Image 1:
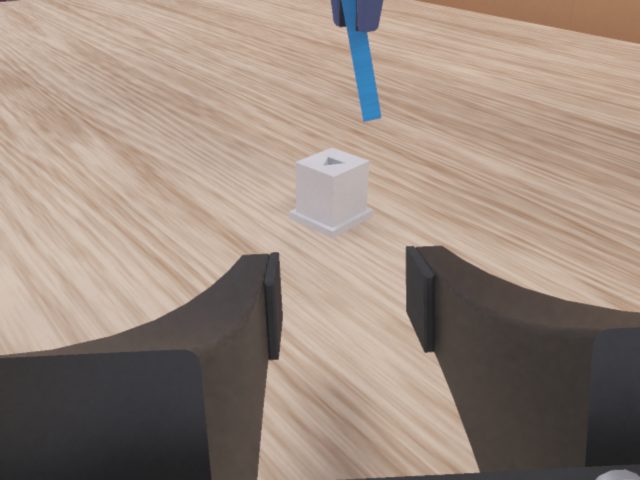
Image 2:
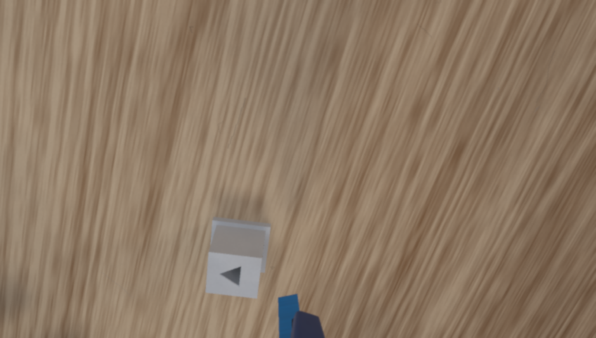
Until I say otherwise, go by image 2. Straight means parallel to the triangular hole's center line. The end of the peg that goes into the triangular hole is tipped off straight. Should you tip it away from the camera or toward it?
toward
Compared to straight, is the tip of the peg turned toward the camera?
No
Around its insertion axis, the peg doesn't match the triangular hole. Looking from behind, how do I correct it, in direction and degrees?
Counter-clockwise by 12°
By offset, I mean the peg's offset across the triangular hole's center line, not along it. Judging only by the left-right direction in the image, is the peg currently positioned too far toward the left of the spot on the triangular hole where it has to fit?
No
